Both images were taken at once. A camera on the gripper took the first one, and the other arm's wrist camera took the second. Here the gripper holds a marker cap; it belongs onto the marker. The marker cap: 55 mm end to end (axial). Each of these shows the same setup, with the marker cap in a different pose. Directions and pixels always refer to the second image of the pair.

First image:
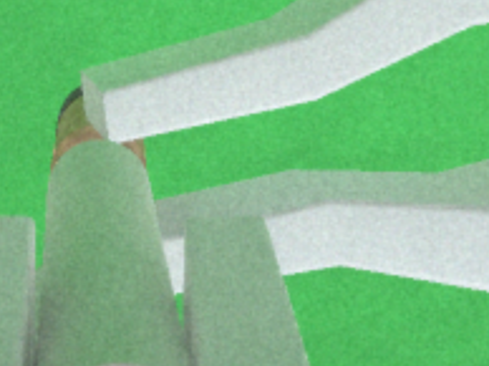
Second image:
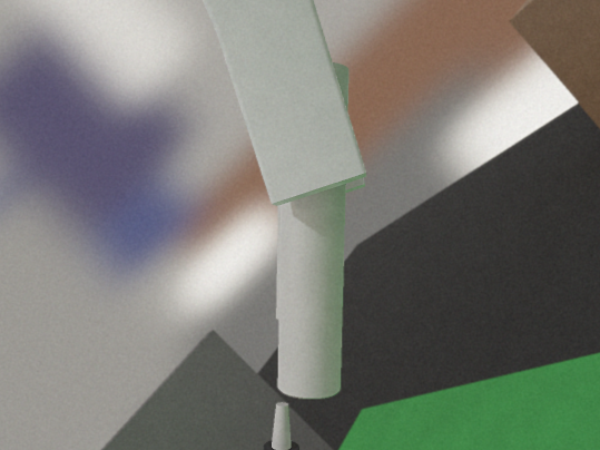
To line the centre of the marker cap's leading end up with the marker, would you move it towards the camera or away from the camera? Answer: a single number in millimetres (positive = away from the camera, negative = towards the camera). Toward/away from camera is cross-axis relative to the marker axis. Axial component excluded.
1

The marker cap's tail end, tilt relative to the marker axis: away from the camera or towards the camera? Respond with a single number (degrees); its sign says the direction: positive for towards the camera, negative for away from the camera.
2

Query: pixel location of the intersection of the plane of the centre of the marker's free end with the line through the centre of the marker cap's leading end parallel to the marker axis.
(308, 406)

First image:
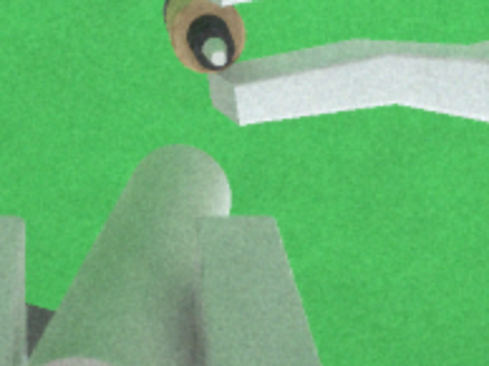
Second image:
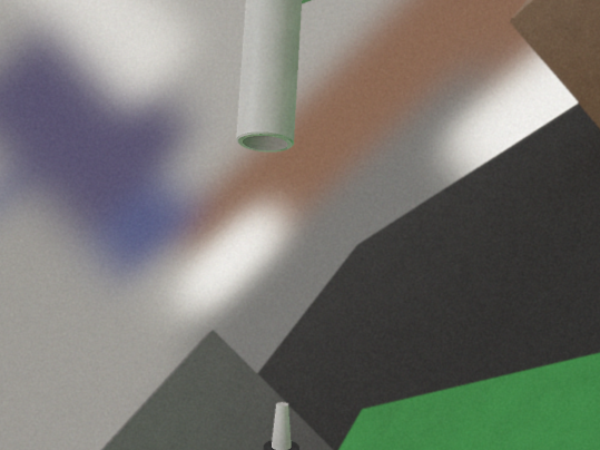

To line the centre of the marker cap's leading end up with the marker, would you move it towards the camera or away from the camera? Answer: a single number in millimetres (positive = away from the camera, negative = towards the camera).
-9

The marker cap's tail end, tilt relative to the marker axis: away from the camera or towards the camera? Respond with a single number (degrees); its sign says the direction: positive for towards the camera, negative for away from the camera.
-9

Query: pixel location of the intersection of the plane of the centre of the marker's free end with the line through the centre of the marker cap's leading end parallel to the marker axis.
(260, 388)
